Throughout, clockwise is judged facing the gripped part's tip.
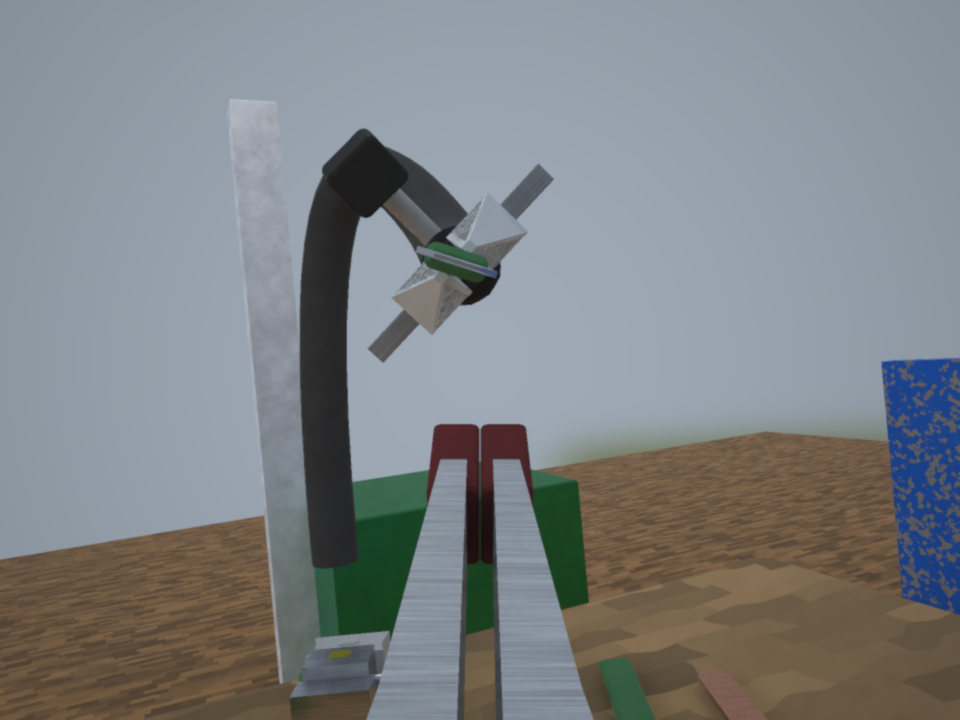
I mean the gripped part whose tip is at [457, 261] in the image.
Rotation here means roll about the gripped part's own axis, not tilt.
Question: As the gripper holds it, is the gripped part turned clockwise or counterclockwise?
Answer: counterclockwise

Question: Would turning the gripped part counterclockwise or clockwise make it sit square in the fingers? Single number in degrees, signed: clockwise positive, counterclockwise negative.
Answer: 25.6
